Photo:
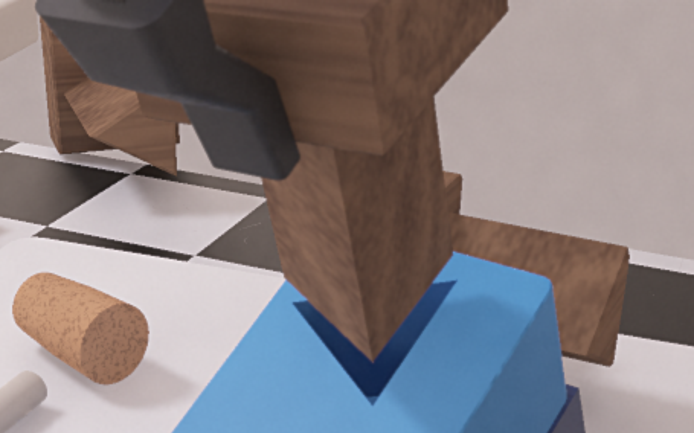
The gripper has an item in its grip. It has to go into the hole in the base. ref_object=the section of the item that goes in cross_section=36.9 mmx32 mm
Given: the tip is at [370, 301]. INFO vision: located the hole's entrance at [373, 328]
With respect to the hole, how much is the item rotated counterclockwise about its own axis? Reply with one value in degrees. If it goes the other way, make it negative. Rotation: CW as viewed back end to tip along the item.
4
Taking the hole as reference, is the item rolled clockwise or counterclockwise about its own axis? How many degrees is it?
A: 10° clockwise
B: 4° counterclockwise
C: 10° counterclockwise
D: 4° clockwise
B
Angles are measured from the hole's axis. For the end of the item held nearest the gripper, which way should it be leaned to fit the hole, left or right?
left
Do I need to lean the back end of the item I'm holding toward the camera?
Yes.
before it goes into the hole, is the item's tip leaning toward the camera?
yes
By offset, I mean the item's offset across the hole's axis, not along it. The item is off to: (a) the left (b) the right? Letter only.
b
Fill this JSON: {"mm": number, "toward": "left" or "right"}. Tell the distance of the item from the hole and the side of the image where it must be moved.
{"mm": 1.0, "toward": "left"}
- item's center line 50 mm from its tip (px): [332, 88]
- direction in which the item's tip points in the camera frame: [0.16, 0.71, 0.68]
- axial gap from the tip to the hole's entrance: 8.5 mm
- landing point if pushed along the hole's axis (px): [378, 327]
